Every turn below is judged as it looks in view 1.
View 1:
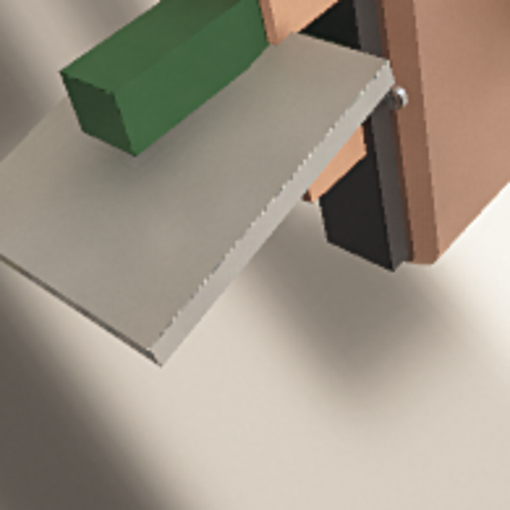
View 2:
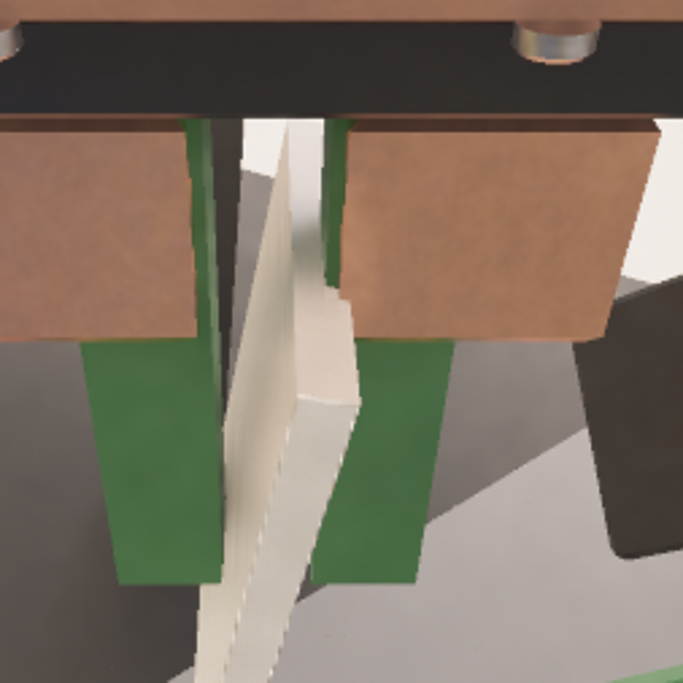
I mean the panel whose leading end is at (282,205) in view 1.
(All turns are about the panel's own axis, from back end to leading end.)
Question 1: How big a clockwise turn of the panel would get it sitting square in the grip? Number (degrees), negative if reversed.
+11.7
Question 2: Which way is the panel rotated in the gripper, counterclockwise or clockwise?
counterclockwise
